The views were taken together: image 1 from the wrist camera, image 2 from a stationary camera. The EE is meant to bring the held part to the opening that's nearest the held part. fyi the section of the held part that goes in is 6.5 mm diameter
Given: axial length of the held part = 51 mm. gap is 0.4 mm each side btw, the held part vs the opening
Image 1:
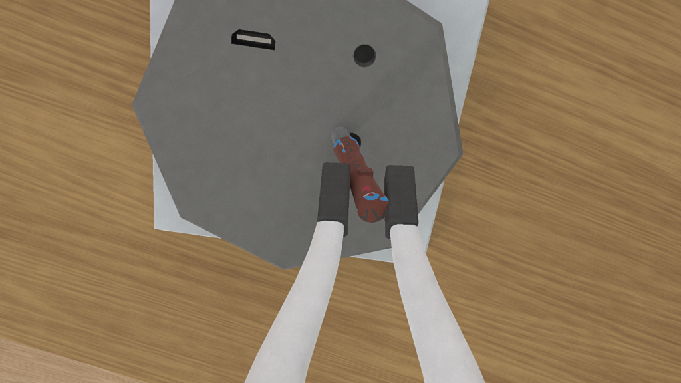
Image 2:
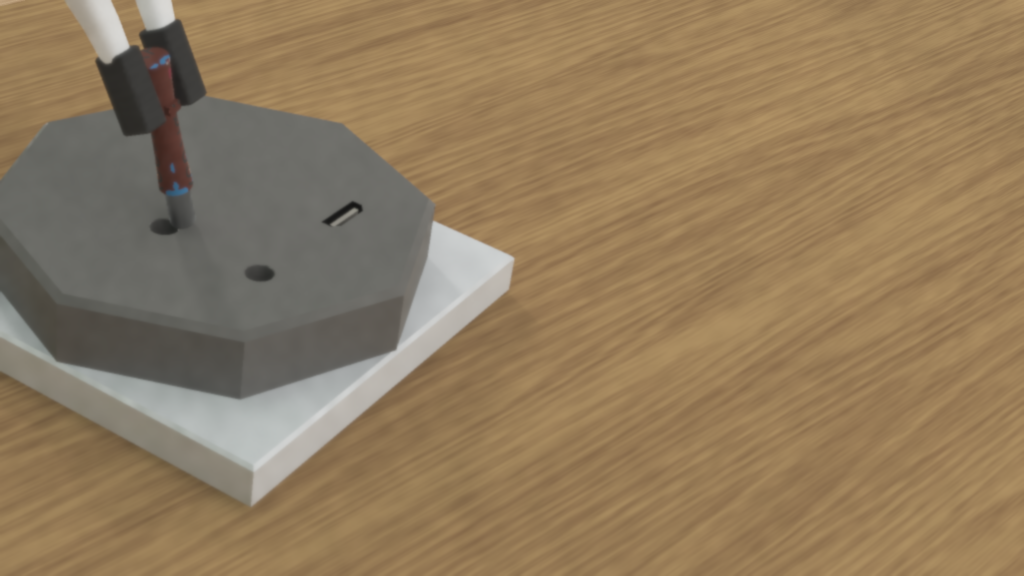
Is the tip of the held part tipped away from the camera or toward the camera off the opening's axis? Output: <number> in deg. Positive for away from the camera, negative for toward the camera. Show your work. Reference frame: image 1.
Tip at [339, 135]
50 mm back along its center line: [373, 207]
If it were straight, that would be at [333, 191]
The difference has a component of 14.3 px away from the camera
At about 3.58 px/mm, that's 14.3 / 3.58 = 4.0 mm
Its back end leans asin(4.0 / 50) = 5° that way, so its tip points toward the camera
Answer: -5
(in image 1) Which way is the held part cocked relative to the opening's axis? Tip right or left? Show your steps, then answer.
Tip at [339, 135]
50 mm back along its center line: [373, 207]
If it were straight, that would be at [333, 191]
The difference has a component of 41.6 px right
At about 3.93 px/mm, that's 41.6 / 3.93 = 10.6 mm
Its back end leans asin(10.6 / 50) = 12° that way, so its tip points left
Answer: Left
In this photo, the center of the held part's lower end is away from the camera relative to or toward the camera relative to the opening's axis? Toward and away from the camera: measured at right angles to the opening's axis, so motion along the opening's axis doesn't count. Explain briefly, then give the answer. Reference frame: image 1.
Image 1: tip at [339, 135], opening at [350, 143]
Image 2: tip at [183, 221], opening at [164, 226]
Let g be the gap along the axis, d the offset away from image 1's camera, and s the offset to the right in image 1
s ≈ -4.1 mm
In image 1 it looks -2.6 mm out along the axis: 0.3 g + 0.95 d + 0.04 s = -2.6
In image 2 it looks 1.7 mm out along the axis: 0.84 g + 0.31 d - 0.45 s = 1.7
Solving: g = 0.9 mm, d = -2.8 mm
Answer: Toward
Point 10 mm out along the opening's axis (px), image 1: [350, 152]
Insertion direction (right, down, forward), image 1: [0.03, -0.39, 0.92]
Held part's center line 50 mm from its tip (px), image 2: [151, 60]
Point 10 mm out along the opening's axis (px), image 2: [165, 193]
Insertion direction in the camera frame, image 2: [-0.15, 0.82, 0.56]
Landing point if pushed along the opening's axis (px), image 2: [183, 223]
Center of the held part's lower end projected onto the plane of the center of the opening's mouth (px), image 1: [340, 134]
